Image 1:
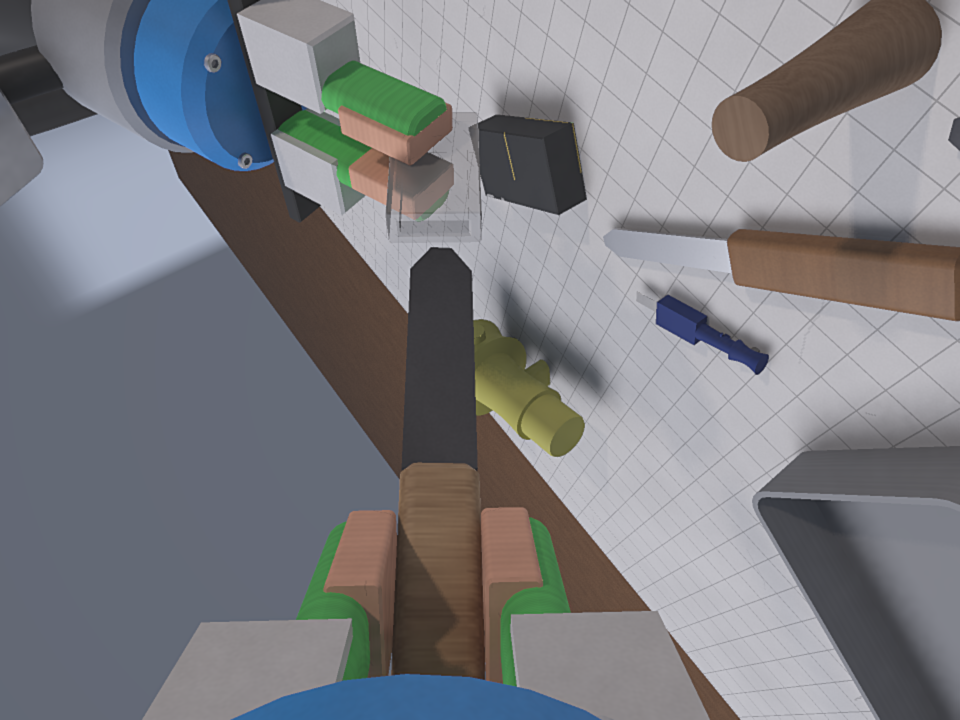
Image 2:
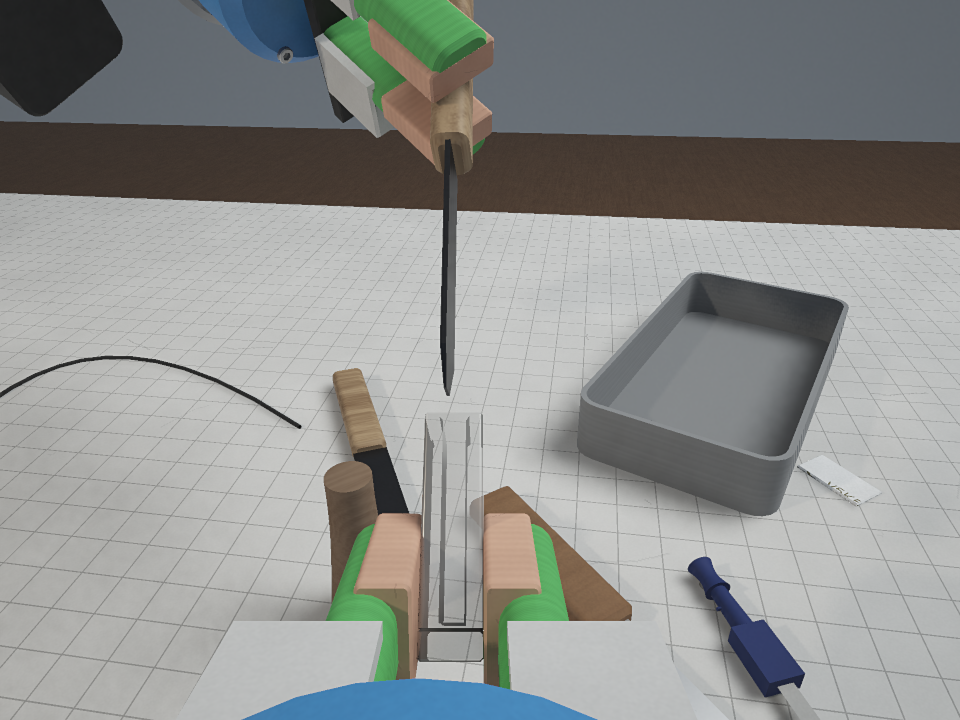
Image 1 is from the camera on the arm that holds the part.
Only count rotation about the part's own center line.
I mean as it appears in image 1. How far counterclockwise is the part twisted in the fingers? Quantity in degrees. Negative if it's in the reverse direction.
-4.5
